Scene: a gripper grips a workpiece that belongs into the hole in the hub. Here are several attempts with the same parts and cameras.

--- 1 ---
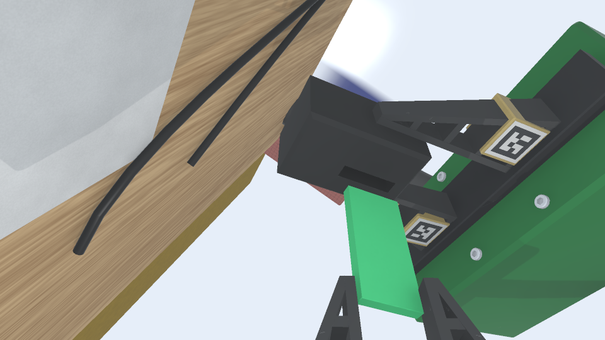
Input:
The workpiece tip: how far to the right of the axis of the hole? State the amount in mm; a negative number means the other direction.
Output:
0
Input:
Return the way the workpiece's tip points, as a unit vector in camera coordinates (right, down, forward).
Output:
[0.00, -0.66, 0.75]

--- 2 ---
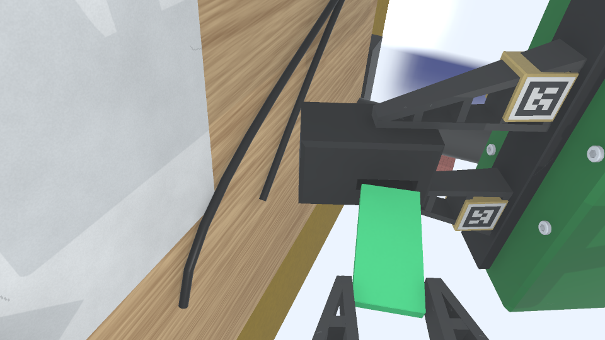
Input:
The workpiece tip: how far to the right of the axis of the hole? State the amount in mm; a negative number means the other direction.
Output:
1
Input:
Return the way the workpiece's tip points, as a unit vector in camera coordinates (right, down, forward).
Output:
[0.16, -0.72, 0.67]

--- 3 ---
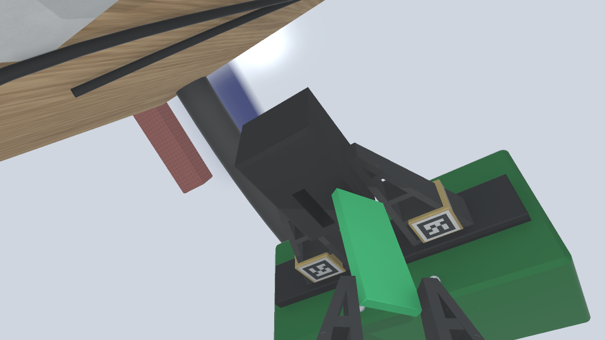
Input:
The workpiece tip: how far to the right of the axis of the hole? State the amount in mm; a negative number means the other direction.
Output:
15
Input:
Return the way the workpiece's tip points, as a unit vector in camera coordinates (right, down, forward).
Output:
[-0.12, -0.64, 0.76]

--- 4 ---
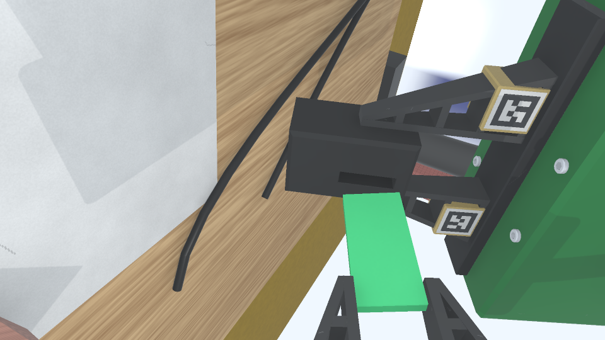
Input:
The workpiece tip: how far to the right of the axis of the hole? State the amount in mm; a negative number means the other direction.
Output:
1
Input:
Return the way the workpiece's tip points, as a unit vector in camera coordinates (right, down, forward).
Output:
[0.00, -0.66, 0.75]
